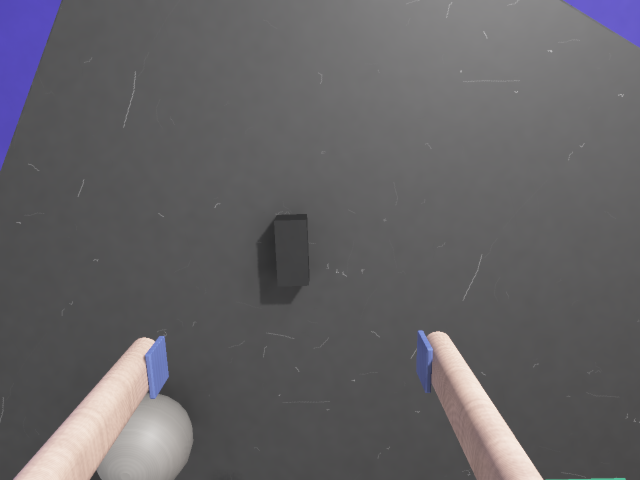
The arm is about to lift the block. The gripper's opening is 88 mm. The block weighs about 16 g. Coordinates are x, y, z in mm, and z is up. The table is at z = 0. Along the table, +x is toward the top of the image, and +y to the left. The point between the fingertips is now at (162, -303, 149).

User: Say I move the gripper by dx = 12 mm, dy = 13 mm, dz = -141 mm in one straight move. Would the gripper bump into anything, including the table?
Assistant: No
